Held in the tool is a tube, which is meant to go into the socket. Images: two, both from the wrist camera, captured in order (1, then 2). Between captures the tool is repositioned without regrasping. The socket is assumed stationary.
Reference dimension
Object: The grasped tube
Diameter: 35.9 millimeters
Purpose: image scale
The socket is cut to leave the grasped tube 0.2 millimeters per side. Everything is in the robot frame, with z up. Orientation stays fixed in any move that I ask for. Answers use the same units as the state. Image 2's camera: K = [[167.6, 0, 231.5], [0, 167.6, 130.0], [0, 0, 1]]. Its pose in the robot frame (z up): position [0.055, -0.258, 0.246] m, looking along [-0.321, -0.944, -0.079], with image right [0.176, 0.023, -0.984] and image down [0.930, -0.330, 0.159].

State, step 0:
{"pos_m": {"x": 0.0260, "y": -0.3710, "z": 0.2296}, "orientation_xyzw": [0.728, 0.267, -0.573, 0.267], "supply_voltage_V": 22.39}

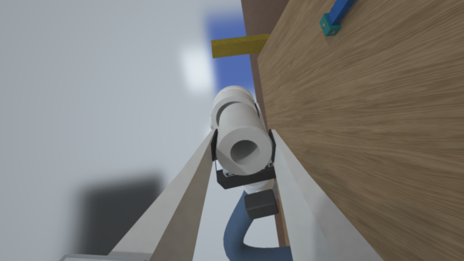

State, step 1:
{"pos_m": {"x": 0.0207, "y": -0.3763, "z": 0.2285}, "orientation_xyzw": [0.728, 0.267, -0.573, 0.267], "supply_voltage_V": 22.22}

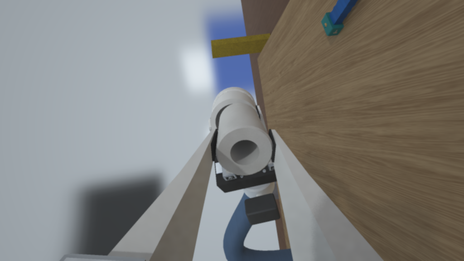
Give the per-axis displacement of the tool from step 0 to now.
{"x": -0.0053, "y": -0.0053, "z": -0.0011}
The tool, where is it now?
{"x": 0.0207, "y": -0.3763, "z": 0.2285}
